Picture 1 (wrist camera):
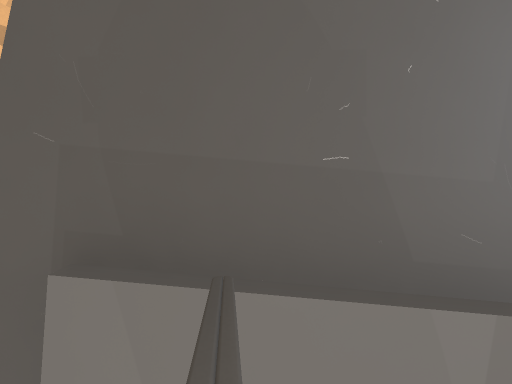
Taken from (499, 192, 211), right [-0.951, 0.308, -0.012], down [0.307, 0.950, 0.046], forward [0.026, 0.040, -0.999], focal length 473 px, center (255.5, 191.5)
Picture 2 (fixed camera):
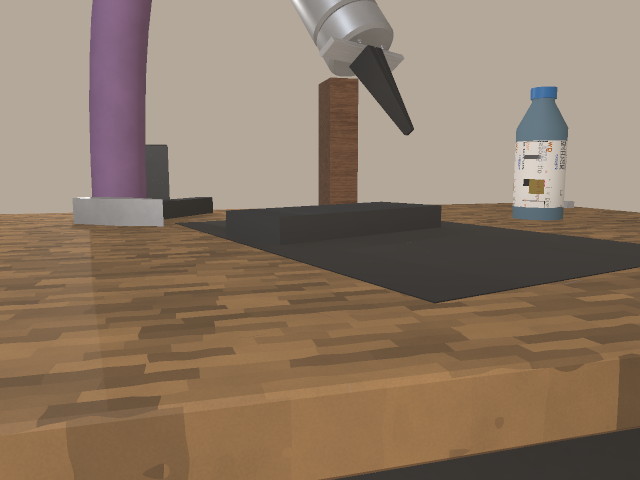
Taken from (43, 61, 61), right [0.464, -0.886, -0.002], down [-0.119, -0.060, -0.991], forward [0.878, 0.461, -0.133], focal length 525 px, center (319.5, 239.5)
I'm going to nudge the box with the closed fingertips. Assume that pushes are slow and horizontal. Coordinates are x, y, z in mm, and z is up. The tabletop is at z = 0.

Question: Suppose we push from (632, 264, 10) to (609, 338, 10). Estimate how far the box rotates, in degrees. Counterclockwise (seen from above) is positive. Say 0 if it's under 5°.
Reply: 24
